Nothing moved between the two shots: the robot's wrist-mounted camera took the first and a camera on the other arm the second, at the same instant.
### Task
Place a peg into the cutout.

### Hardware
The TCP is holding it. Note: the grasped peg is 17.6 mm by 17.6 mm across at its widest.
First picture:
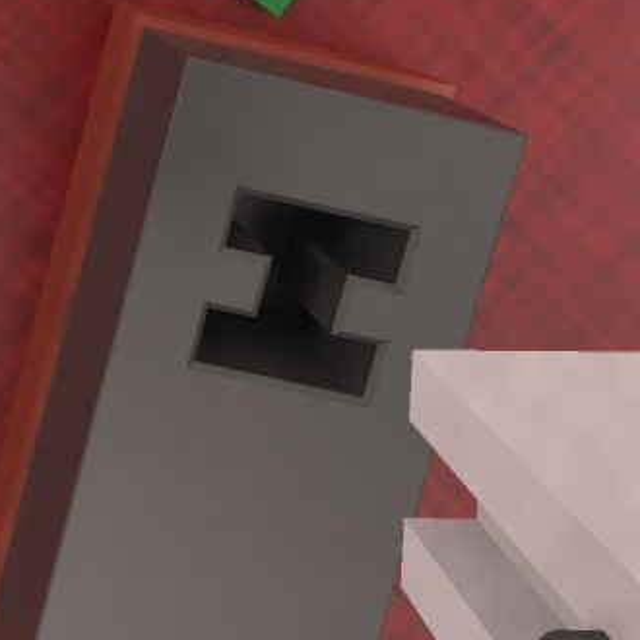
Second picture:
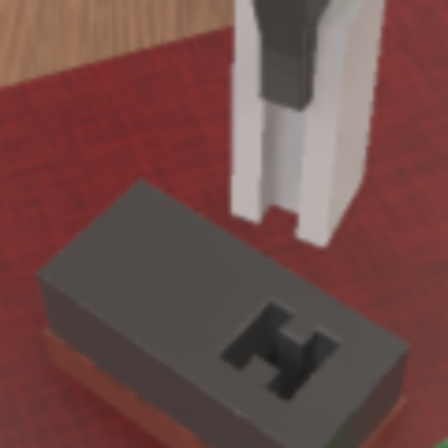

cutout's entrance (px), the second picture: [279, 348]
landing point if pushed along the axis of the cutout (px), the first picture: [315, 268]
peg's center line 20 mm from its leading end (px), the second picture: [304, 114]
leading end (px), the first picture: [531, 470]
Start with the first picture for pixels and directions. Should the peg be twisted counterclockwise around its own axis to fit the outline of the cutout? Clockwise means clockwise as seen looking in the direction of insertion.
no
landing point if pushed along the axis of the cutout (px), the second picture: [291, 357]
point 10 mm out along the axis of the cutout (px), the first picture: [333, 328]
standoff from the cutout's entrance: 52.5 mm
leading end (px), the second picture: [298, 196]
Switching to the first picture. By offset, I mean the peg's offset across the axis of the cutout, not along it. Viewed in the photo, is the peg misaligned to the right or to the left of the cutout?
Right
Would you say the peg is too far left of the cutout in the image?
No
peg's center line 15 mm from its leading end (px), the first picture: [621, 563]
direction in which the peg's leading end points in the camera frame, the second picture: [0.02, 0.68, 0.73]
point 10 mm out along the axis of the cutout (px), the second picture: [280, 321]
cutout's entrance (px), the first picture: [303, 298]
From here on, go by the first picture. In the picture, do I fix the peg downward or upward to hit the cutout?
Fix it downward in the picture.
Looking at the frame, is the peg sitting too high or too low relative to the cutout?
Too high
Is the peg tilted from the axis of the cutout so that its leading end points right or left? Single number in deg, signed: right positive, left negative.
2.6
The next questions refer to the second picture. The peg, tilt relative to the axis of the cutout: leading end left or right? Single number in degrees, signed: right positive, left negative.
-1.5
